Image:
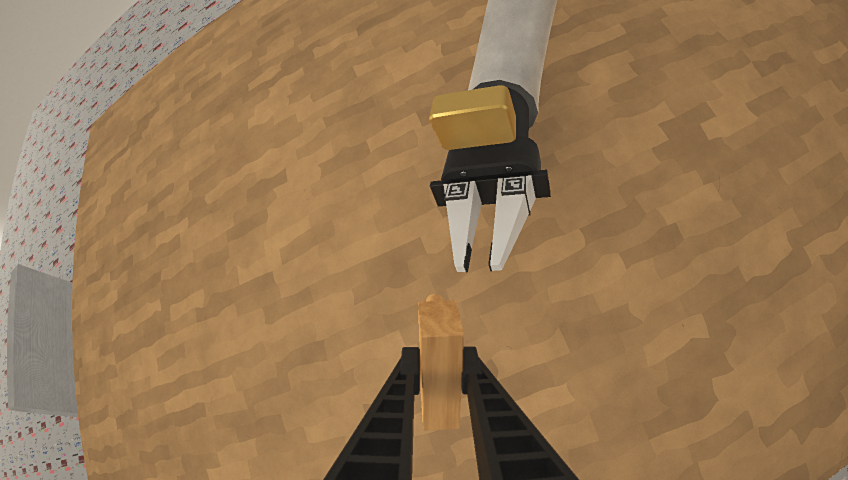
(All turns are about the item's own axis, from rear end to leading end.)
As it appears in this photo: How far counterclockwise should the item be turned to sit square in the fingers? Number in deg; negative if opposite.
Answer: -1
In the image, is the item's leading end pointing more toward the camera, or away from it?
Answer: away
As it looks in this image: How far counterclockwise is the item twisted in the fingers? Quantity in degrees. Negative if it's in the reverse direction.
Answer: +1
